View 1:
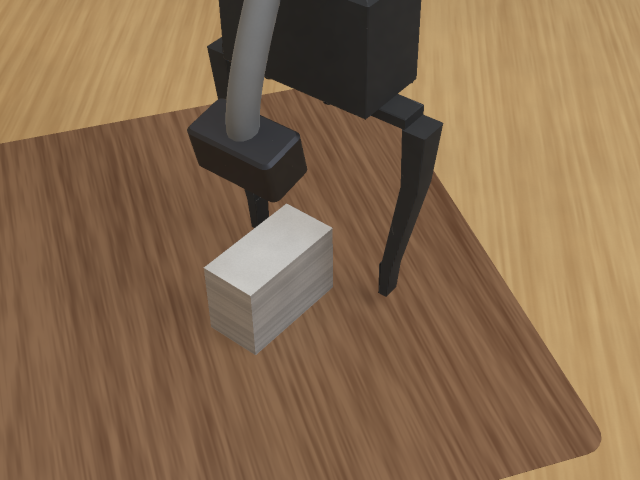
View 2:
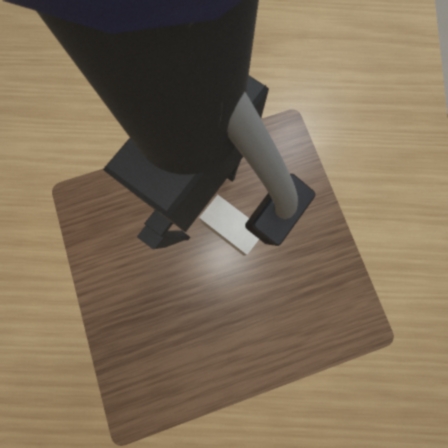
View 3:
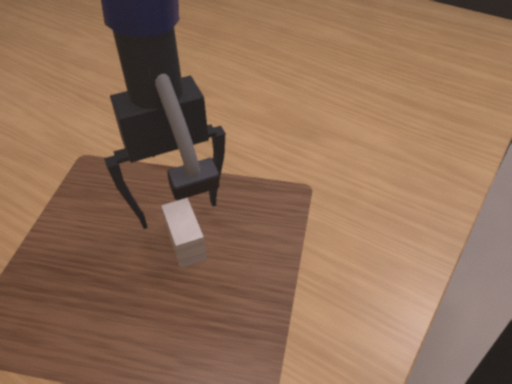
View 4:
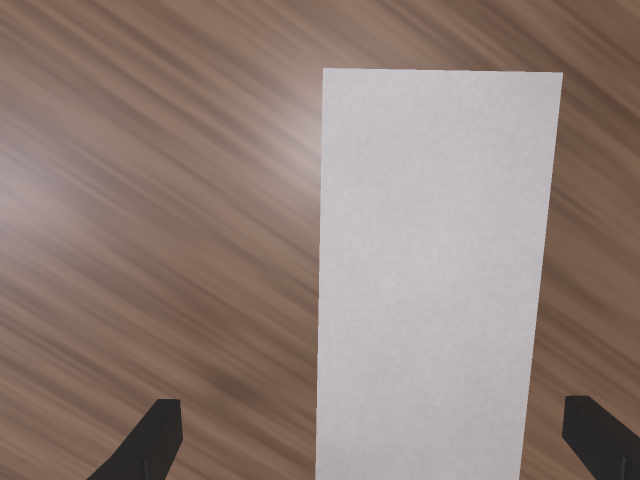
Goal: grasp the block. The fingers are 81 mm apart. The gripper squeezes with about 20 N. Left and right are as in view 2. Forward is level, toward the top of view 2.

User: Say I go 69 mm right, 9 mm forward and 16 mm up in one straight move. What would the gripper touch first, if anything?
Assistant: The block
